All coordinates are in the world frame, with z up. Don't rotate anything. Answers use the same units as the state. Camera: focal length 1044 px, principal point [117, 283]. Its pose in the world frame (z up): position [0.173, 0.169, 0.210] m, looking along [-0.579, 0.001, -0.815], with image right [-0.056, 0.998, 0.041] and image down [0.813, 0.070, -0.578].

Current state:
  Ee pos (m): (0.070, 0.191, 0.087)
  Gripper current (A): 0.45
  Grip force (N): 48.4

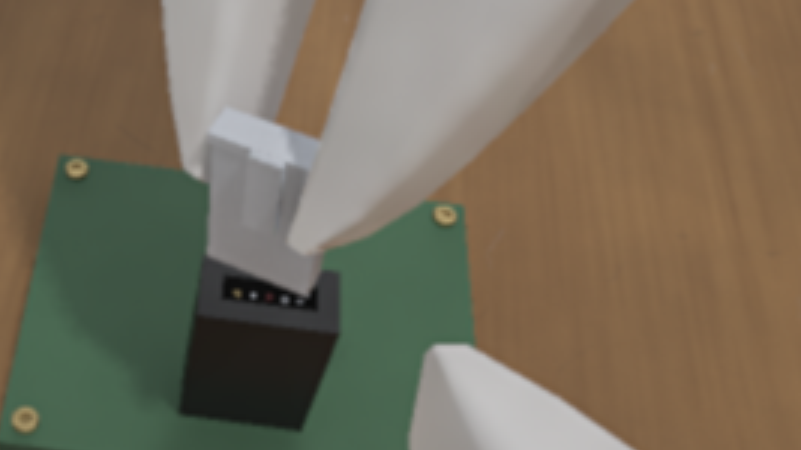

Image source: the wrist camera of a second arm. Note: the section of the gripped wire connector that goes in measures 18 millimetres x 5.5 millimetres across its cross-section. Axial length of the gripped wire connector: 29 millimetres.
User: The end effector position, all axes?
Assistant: (0.070, 0.191, 0.087)
